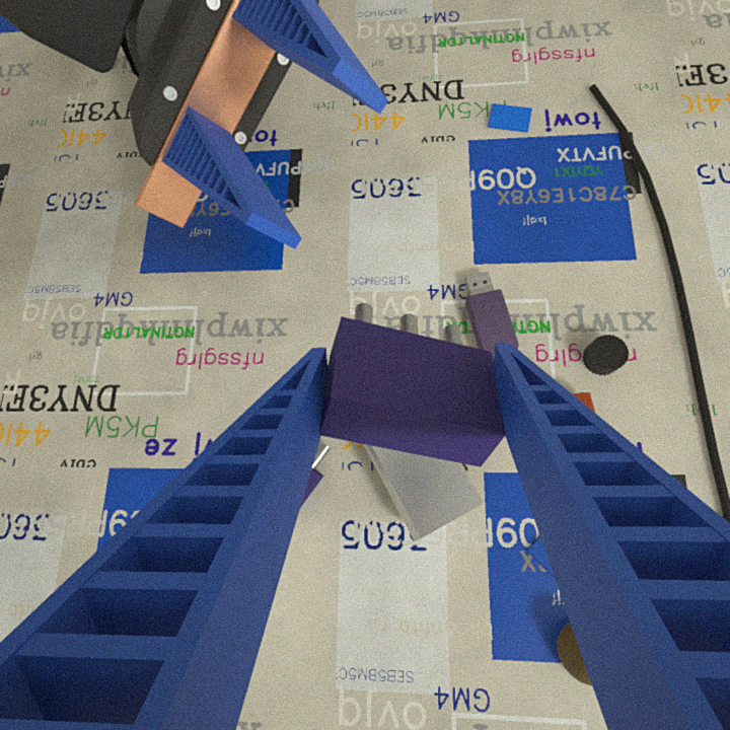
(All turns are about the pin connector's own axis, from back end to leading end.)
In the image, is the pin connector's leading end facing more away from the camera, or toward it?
Away

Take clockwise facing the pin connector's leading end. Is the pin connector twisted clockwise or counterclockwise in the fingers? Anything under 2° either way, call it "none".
Counterclockwise
